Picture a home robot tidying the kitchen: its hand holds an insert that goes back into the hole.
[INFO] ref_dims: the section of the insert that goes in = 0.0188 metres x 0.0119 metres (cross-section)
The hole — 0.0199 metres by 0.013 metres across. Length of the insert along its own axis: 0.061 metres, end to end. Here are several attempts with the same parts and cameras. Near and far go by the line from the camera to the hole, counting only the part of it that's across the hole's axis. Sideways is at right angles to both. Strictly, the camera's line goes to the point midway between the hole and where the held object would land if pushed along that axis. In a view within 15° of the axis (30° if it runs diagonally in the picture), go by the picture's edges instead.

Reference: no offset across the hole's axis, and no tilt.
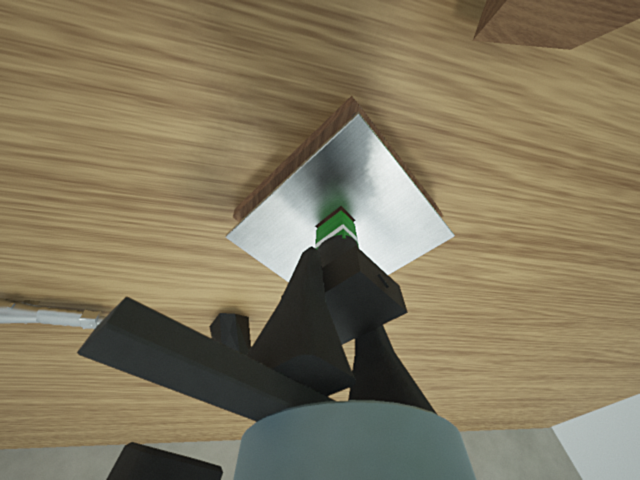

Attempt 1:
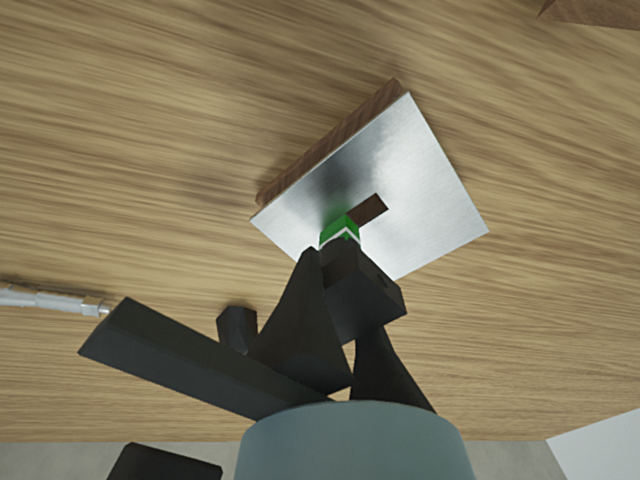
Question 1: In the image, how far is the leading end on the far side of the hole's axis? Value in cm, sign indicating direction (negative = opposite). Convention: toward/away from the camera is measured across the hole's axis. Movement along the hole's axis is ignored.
+0.88

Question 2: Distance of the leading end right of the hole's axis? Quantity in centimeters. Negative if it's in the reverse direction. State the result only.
-1.63

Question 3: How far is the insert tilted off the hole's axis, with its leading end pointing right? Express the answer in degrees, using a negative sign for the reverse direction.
+1

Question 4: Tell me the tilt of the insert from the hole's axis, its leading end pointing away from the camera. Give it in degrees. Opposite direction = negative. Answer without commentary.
+2

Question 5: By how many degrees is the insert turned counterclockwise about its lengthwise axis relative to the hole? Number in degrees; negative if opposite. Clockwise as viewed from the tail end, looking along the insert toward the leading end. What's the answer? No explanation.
+3

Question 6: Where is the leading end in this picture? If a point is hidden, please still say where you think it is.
[339, 229]

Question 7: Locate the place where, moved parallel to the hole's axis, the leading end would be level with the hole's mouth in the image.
[339, 229]

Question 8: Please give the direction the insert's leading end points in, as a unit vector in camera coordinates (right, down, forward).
[0.05, -0.57, 0.82]

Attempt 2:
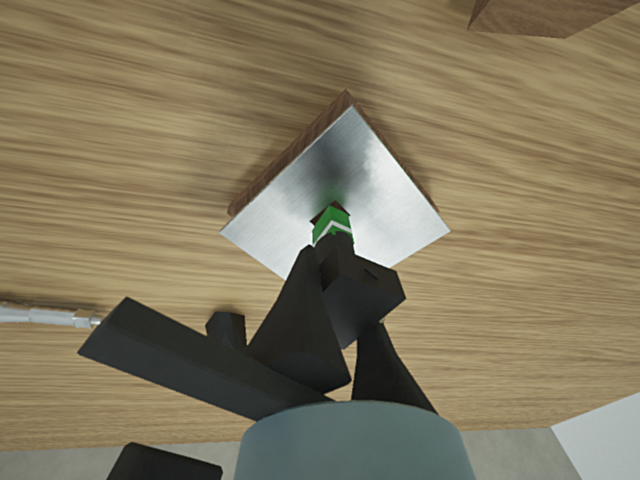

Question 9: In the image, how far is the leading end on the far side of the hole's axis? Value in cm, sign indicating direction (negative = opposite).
0.00

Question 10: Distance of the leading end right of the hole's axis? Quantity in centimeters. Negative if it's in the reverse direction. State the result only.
-0.02

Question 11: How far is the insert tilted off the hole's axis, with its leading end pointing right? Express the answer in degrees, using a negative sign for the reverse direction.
-3

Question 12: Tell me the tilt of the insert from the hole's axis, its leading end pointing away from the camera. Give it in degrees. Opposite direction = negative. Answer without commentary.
-4

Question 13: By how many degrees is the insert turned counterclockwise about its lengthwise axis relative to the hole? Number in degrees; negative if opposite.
+17

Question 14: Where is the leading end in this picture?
[329, 221]

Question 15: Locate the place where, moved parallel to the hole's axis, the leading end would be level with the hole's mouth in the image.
[329, 218]

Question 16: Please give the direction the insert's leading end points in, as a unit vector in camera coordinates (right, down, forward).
[-0.05, -0.65, 0.76]

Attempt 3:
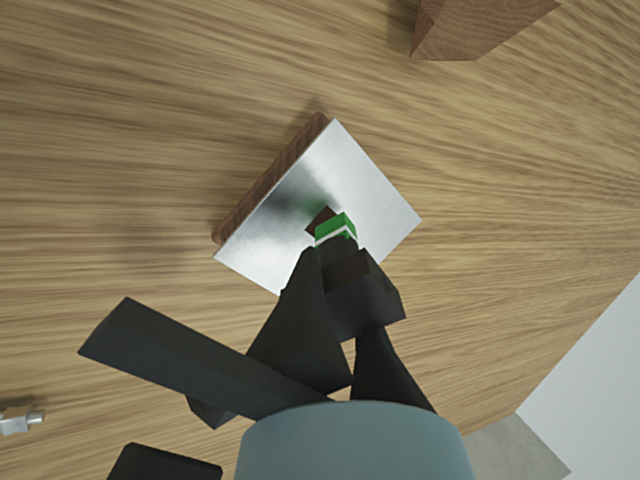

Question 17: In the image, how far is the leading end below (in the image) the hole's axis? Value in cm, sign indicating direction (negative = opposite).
-0.31

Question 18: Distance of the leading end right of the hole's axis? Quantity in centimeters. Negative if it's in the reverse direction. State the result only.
+0.35

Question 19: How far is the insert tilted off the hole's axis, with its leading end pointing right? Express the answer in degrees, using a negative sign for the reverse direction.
+17

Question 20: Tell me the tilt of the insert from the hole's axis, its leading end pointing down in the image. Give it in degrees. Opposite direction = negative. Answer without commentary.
-11

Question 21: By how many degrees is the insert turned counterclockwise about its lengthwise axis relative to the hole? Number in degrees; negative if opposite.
-8

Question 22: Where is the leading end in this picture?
[335, 226]

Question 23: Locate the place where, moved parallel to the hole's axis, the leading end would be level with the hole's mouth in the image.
[328, 218]

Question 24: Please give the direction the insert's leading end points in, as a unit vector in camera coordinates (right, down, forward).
[0.01, -0.61, 0.80]

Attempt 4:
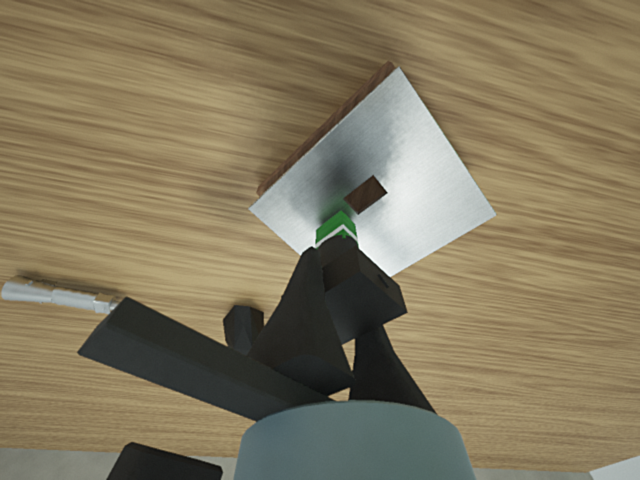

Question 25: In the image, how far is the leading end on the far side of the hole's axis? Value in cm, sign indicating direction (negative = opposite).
+1.59

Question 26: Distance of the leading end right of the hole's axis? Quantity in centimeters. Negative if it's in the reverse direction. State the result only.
-1.69

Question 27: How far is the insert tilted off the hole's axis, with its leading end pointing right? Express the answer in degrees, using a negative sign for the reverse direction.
-3

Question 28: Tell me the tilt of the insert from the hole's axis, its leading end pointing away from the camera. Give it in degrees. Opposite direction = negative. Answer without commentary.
-5

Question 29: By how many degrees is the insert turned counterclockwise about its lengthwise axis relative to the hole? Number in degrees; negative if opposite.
0

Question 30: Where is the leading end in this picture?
[335, 226]

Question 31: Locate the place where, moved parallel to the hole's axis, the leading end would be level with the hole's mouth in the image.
[335, 223]

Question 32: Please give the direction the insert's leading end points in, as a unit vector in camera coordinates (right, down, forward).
[0.01, -0.61, 0.80]

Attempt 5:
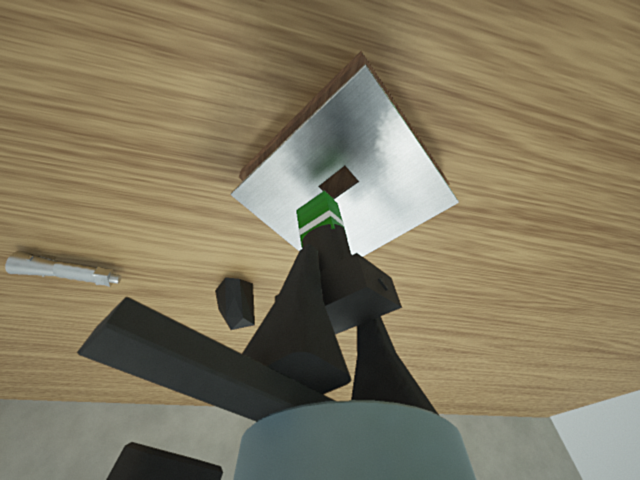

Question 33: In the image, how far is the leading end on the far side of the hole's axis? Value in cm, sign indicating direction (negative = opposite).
+0.28

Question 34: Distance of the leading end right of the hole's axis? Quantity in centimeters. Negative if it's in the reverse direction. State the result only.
-1.08

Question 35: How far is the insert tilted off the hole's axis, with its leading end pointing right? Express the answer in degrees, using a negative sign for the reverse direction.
-13

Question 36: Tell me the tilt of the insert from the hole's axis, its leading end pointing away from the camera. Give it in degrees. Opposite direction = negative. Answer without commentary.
-12

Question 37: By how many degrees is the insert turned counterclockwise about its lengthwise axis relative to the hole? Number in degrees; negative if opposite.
-4

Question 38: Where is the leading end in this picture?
[316, 205]

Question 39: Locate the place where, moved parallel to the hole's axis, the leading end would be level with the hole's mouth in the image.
[319, 187]

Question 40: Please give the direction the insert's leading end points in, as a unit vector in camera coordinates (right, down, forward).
[-0.16, -0.79, 0.60]

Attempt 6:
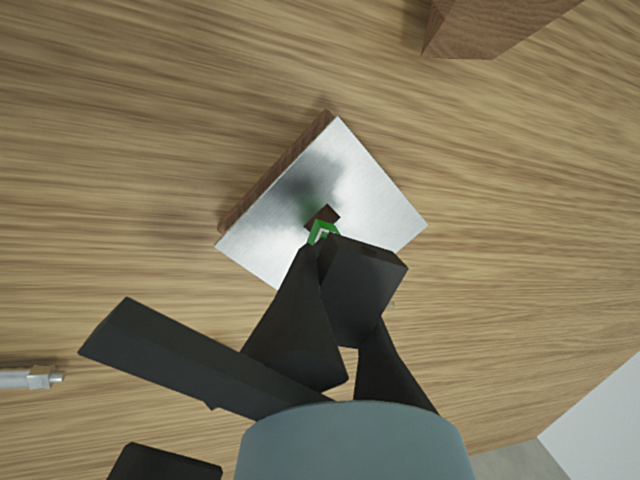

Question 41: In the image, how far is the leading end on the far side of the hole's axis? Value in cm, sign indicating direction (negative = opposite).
+0.21

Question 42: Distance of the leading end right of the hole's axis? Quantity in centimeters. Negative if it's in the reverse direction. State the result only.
-0.50

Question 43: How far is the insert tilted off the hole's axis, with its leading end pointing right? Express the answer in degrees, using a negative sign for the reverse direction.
-2

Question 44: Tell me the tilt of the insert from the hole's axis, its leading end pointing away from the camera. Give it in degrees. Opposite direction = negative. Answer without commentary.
+1

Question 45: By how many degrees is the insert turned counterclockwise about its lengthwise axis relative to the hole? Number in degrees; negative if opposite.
+23

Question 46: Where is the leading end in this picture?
[318, 236]

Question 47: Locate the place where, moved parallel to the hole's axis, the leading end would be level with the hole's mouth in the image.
[315, 228]

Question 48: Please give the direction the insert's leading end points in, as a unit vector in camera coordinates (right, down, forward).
[-0.20, -0.42, 0.88]

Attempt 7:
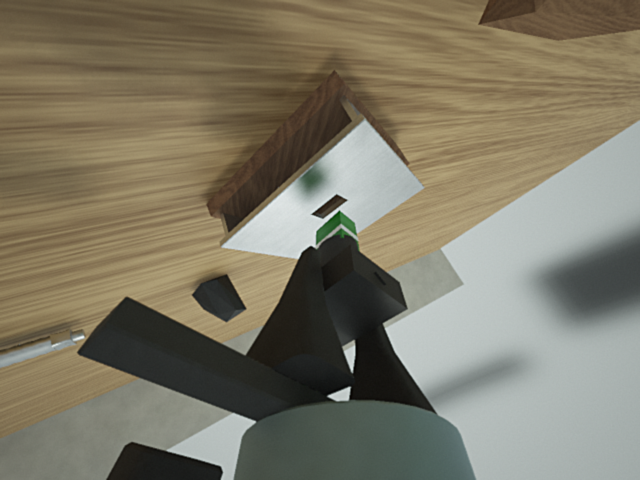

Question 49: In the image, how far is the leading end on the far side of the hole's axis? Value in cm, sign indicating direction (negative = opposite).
-0.11

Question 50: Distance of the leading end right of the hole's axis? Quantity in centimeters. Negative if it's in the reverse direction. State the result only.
-0.17

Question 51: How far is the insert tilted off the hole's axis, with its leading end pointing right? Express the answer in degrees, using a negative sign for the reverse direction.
+12

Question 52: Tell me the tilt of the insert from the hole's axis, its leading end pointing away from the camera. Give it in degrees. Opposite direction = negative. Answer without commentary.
+32

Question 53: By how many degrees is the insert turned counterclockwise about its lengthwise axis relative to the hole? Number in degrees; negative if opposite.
+5

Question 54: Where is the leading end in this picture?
[335, 226]

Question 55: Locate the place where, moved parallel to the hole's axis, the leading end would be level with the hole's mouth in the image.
[326, 207]

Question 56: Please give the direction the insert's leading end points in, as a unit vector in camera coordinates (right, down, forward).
[0.01, -0.61, 0.80]
